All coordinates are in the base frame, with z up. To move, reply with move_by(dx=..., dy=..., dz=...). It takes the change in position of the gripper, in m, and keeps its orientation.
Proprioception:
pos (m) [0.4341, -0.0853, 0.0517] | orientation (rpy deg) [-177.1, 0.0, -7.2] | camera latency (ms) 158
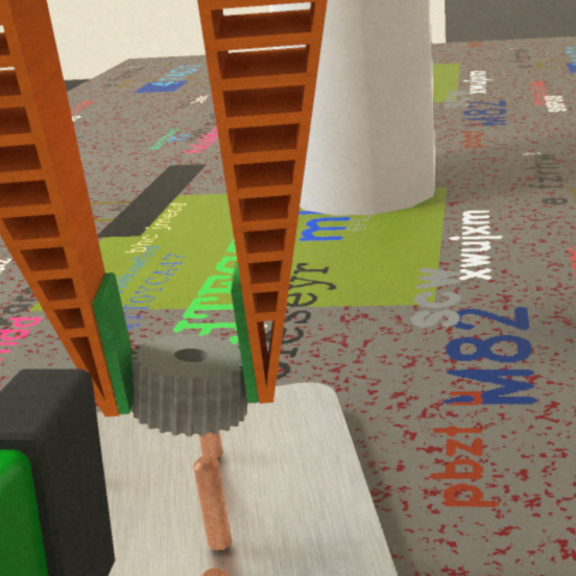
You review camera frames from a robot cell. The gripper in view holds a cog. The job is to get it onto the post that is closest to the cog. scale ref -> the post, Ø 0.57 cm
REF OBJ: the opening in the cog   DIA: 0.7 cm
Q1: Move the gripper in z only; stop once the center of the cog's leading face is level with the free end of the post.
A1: move_by(dx=0.0000, dy=0.0000, dz=-0.0136)
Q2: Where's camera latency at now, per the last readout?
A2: 158 ms
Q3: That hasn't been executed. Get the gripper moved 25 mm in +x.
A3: move_by(dx=0.0250, dy=0.0000, dz=0.0000)
